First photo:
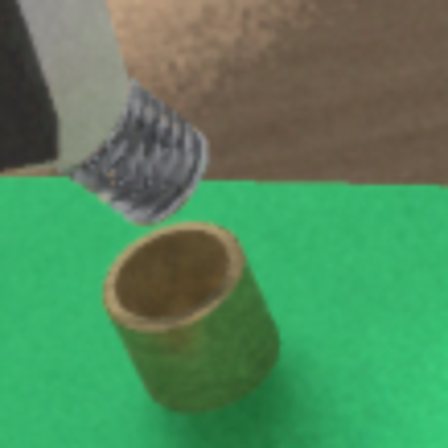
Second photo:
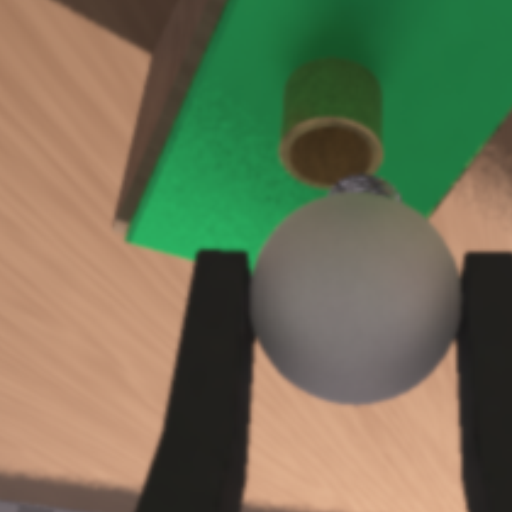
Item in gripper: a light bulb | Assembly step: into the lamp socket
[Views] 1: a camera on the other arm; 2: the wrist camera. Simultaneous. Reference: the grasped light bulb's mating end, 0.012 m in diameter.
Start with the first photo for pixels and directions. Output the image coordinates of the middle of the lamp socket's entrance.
(171, 272)

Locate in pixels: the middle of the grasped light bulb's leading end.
(169, 179)

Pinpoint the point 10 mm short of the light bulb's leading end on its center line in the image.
(100, 128)

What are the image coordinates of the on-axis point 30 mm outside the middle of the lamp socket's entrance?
(69, 55)

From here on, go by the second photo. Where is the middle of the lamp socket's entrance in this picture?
(330, 156)

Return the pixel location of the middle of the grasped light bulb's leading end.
(363, 209)

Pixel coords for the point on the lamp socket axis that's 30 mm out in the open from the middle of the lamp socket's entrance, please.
(324, 320)

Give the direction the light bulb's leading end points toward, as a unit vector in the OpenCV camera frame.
[0.05, -0.50, 0.87]

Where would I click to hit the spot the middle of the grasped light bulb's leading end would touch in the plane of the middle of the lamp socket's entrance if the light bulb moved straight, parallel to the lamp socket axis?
(364, 169)

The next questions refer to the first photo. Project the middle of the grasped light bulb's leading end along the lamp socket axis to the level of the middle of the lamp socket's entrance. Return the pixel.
(194, 233)

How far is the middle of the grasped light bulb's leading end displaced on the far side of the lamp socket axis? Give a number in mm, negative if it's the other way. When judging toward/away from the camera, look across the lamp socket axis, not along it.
4.2

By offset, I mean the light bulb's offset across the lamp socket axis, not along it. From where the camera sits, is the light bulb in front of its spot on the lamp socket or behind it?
behind

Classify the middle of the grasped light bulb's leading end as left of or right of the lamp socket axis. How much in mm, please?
3.8 mm right

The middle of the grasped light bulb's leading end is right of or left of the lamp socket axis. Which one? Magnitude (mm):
3.8 mm right

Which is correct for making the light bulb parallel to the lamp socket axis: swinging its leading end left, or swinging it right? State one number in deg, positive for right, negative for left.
-25

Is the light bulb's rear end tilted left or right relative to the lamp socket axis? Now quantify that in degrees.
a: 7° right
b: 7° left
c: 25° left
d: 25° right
c

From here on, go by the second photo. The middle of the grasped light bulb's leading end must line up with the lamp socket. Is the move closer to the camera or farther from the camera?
closer

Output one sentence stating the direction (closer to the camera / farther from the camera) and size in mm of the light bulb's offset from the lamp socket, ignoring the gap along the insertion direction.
The light bulb is 2.6 mm farther from the camera.
